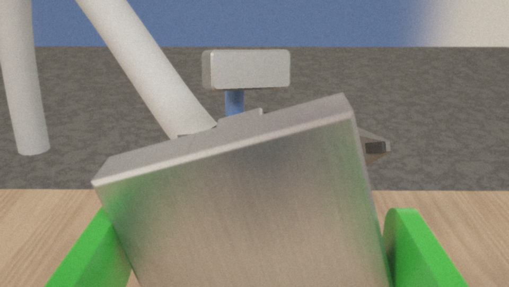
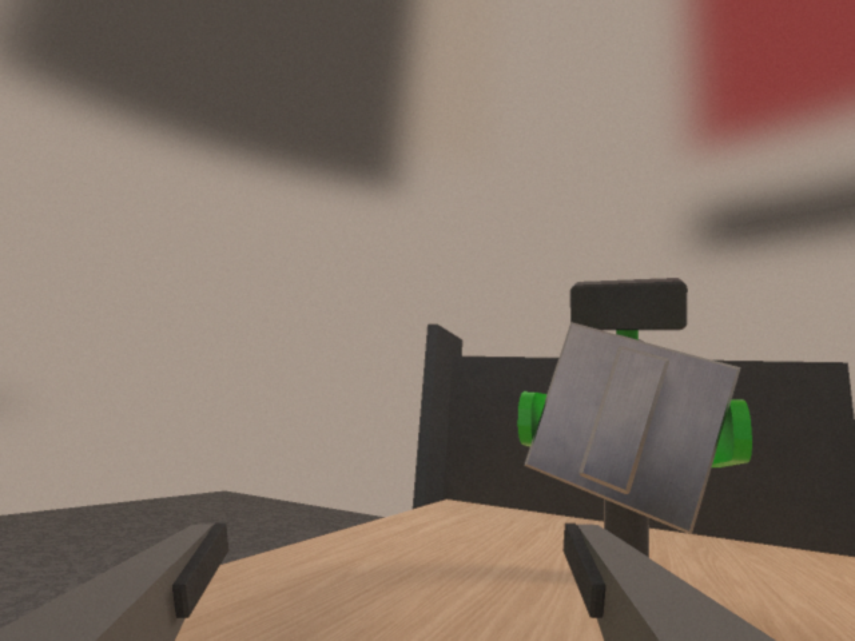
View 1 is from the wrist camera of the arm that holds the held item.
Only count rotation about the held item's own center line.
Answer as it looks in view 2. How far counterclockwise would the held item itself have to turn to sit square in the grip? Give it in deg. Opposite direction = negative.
17
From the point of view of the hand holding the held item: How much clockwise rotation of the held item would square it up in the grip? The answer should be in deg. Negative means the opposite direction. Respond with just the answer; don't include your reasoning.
17
